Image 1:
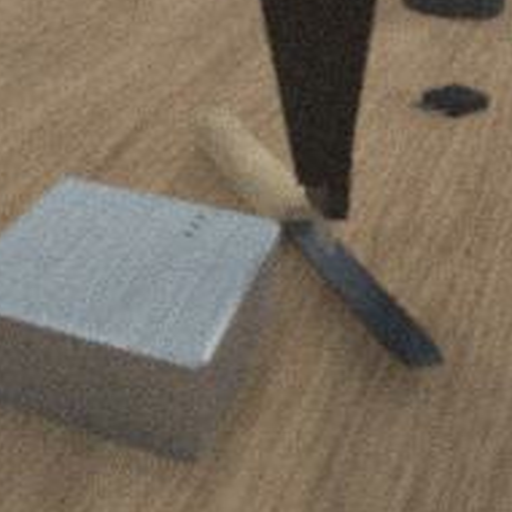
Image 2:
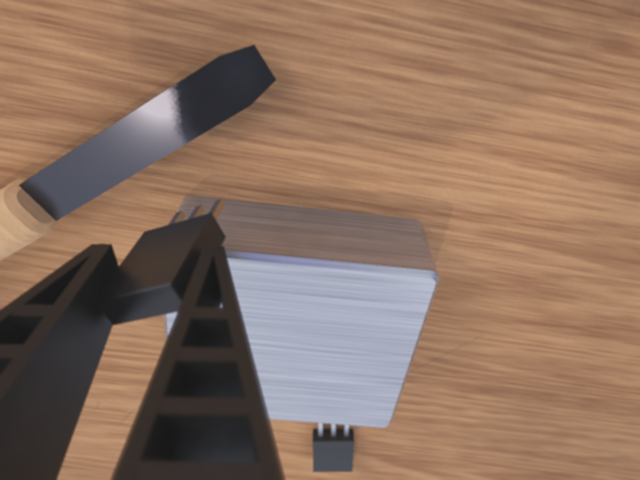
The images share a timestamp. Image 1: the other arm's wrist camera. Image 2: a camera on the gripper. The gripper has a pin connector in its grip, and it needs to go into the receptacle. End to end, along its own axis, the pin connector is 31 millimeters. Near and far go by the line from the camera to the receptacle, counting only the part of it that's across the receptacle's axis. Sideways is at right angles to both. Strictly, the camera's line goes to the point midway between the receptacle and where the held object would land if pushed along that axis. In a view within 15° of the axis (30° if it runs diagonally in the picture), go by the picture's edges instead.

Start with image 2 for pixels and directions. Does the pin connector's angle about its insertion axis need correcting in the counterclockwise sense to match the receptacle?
No.
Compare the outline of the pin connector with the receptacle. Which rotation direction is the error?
Counterclockwise
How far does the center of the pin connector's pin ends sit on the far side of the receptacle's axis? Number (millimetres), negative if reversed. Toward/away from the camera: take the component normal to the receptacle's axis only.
-31.5
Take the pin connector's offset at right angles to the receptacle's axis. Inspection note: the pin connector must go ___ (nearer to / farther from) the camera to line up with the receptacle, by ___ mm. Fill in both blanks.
Farther from, 31.5 mm
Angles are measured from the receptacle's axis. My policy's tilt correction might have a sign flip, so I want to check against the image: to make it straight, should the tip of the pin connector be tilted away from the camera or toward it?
The tip should be tilted away from the camera.
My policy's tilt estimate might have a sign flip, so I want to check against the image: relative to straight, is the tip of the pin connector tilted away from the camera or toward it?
The tip is tilted toward the camera.
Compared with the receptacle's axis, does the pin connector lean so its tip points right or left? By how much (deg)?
7° right
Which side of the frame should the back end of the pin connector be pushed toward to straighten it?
Right
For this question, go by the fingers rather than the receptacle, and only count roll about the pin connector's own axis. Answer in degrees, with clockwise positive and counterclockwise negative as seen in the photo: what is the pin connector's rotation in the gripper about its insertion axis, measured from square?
-22°
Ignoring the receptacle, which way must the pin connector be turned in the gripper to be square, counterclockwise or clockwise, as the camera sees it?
It must be turned clockwise in the gripper.
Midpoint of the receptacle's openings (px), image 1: x=194, y=223
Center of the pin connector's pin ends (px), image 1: x=323, y=245
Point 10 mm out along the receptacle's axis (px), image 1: x=195, y=188
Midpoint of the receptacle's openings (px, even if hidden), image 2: x=208, y=315
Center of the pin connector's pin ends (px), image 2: x=200, y=208
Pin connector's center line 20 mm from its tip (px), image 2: x=165, y=265
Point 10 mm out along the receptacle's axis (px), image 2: x=200, y=344
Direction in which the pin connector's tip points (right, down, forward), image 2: [0.13, -0.59, 0.80]
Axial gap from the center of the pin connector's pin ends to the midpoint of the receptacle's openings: 0.9 mm
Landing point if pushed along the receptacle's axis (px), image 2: x=201, y=206
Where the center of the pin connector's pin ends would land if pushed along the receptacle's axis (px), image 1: x=323, y=249
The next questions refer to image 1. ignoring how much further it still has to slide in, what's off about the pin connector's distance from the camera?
it's too close
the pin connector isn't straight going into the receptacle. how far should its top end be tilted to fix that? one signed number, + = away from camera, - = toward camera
-8°
